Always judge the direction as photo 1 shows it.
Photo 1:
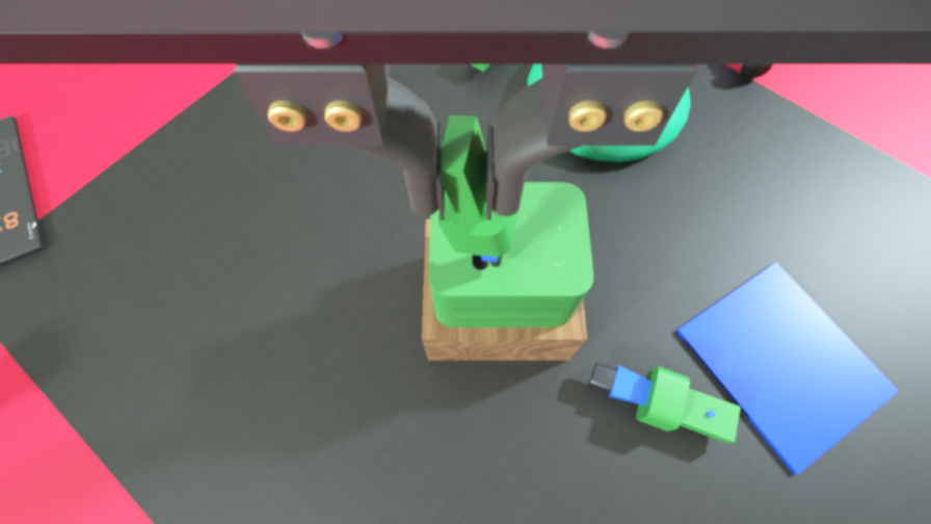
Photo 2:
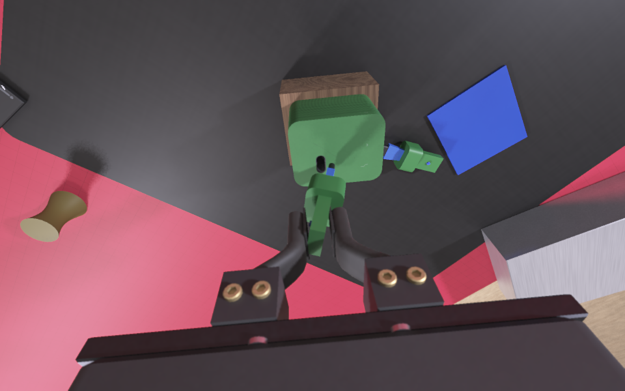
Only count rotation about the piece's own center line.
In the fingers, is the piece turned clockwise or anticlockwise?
Clockwise
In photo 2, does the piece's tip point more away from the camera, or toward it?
Away
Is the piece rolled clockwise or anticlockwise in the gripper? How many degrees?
12.2° clockwise
